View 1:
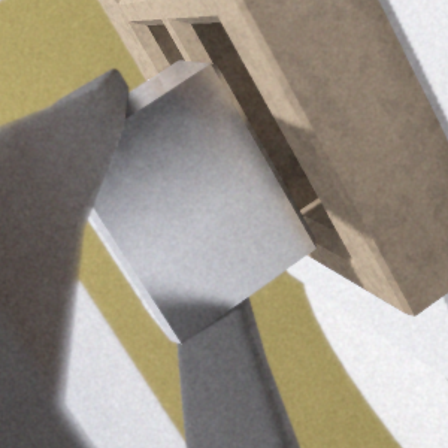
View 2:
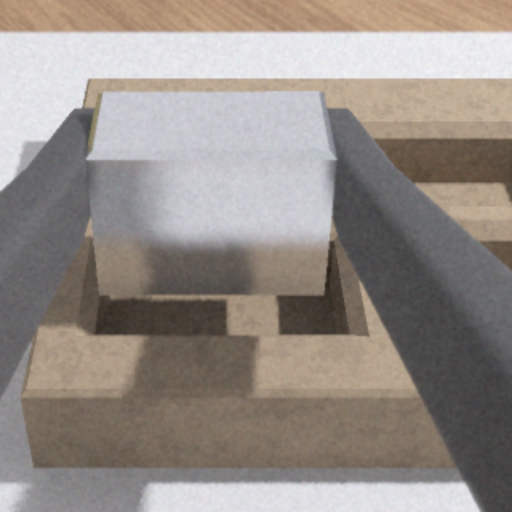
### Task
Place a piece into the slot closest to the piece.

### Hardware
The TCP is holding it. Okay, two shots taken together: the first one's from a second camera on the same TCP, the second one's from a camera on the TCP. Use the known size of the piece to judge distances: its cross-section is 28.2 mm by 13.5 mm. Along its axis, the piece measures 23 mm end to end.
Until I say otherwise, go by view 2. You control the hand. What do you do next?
It's lined up and straight, so slide it straight in.
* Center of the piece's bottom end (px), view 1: (251, 148)
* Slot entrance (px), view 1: (256, 135)
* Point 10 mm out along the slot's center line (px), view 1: (195, 177)
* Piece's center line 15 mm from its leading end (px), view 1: (158, 211)
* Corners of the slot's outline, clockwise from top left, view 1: (178, 31), (220, 30), (341, 248), (286, 219)
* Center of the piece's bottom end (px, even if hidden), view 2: (211, 262)
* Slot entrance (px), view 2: (221, 274)
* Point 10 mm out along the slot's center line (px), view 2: (221, 216)
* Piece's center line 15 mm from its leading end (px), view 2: (211, 173)
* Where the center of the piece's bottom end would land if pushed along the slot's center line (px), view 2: (211, 269)
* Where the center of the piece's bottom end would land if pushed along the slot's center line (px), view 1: (259, 143)
